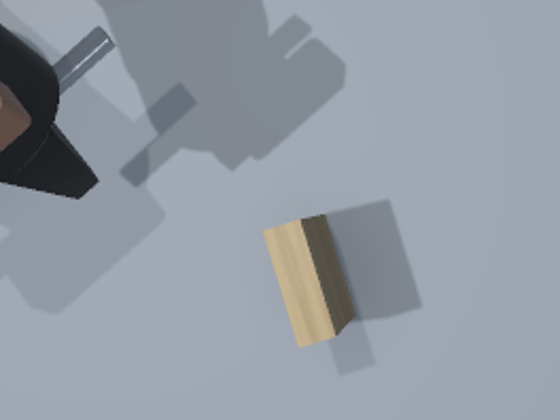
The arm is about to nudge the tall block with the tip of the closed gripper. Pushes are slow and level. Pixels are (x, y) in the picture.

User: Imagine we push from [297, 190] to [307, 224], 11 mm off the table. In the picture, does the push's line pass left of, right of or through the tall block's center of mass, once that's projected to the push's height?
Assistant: Through it

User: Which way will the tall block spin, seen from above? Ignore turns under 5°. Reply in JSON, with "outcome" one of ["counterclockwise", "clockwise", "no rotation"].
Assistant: {"outcome": "no rotation"}
